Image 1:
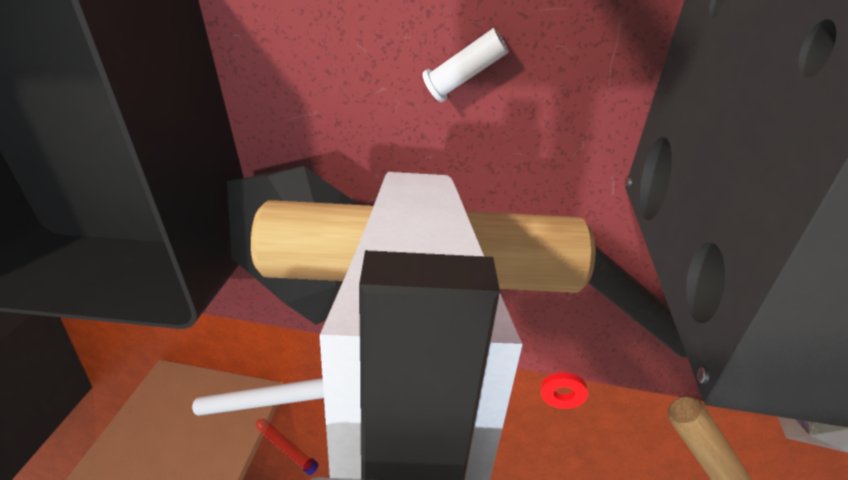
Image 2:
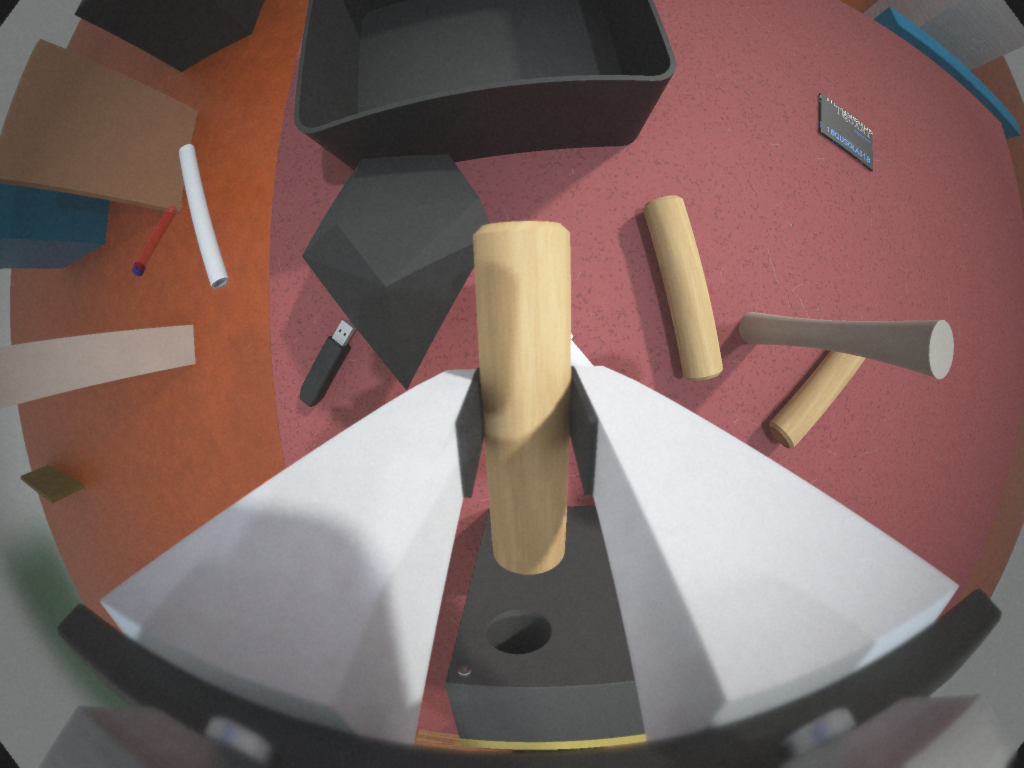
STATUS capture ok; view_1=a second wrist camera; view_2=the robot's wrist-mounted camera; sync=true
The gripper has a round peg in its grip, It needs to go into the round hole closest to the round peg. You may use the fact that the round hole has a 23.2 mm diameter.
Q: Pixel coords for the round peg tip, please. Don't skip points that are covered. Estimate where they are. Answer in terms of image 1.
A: [583, 255]

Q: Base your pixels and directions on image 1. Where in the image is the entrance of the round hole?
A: [704, 282]

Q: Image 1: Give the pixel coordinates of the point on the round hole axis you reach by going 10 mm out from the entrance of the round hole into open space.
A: [667, 277]

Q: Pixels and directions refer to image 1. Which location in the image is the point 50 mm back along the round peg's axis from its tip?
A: [409, 246]

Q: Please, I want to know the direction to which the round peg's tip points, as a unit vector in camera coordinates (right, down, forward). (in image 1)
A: [1.00, 0.05, 0.03]

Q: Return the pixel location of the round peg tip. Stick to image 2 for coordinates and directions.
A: [529, 554]

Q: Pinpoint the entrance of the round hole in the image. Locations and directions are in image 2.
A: [518, 630]

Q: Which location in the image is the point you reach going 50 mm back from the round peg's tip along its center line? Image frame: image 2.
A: [526, 401]

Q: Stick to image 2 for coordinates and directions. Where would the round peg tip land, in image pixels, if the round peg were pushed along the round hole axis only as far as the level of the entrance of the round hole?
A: [530, 631]

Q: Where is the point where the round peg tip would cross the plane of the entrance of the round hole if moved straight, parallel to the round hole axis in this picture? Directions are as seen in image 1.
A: [710, 271]

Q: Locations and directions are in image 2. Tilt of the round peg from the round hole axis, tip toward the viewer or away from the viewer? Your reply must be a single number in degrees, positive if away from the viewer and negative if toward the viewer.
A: +9

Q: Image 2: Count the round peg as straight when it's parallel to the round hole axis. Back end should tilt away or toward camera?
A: away

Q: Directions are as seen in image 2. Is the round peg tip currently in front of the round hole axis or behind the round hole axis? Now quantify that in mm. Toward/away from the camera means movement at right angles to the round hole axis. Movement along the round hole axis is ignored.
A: in front, 1 mm

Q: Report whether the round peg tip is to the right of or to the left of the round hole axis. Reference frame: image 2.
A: right

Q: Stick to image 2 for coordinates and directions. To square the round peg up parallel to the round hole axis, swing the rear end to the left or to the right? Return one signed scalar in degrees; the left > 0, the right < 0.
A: 0

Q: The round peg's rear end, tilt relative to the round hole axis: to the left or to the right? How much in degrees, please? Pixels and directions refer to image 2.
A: 0 degrees
